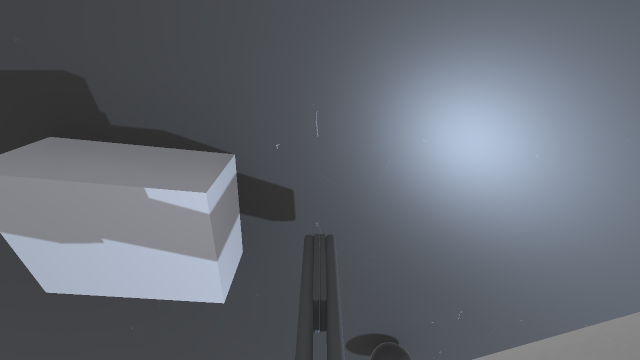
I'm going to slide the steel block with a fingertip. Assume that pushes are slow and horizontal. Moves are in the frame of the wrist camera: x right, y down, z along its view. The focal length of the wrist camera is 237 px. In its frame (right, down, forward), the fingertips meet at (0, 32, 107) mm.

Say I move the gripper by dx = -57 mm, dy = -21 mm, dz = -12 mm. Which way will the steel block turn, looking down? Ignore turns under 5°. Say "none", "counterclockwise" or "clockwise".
counterclockwise
